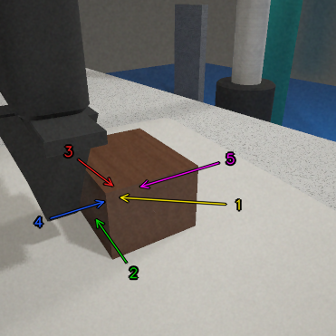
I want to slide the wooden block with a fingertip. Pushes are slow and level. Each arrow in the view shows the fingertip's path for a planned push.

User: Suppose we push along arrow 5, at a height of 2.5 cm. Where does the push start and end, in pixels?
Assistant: From (218, 162) to (141, 186)

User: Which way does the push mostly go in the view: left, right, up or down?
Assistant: left

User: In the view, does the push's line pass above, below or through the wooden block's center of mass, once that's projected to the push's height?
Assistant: Below it

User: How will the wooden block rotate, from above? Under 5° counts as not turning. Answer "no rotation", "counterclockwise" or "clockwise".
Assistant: clockwise
